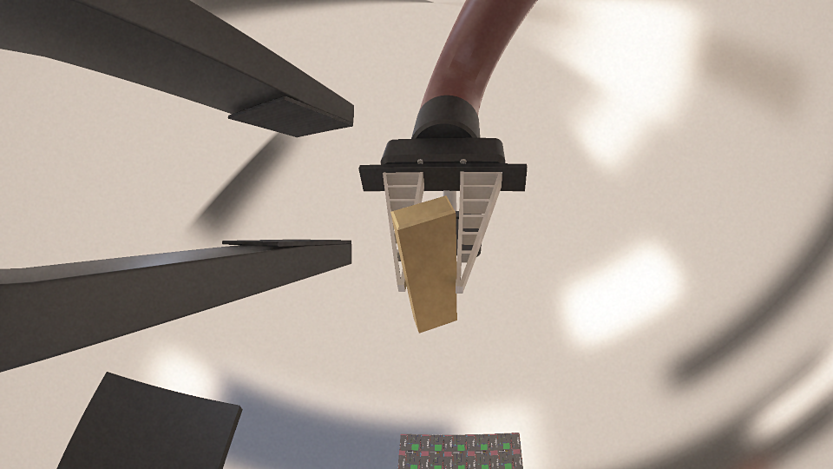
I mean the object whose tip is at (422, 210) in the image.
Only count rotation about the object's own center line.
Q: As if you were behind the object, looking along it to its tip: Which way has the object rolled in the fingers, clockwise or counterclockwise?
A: Clockwise
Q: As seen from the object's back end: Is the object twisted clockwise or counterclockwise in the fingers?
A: Clockwise
